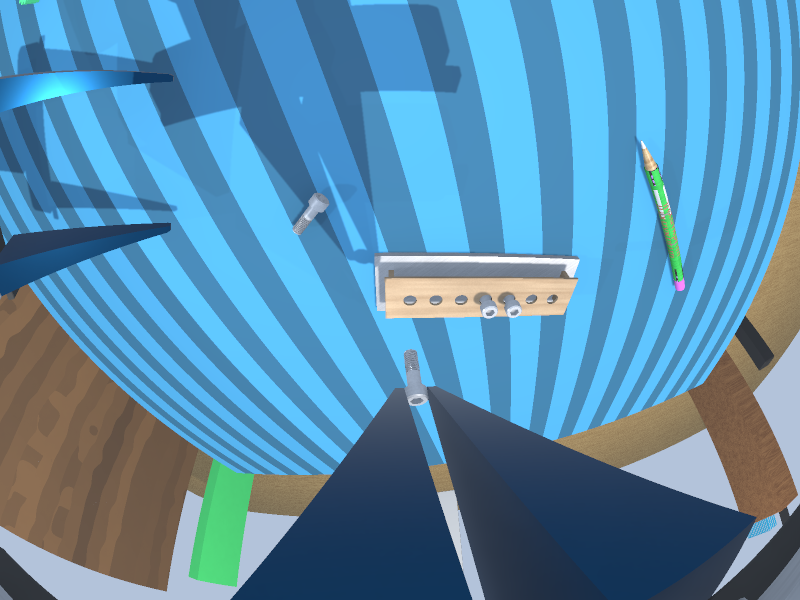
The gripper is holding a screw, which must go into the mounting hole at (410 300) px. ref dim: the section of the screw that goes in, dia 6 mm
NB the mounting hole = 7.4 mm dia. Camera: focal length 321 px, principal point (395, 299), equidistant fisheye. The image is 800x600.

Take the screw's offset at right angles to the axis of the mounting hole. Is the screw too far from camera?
No

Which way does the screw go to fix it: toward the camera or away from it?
Away from the camera, 9 mm.

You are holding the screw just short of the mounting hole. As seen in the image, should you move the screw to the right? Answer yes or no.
Yes

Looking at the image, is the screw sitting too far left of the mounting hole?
Yes

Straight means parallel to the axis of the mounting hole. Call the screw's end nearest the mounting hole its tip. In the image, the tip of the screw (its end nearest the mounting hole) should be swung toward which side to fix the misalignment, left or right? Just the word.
right

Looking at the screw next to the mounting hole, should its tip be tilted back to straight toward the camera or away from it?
Its tip should be tilted back away from the camera.

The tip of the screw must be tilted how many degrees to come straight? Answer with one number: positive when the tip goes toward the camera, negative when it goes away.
-3°

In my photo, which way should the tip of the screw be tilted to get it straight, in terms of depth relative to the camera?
Away from the camera
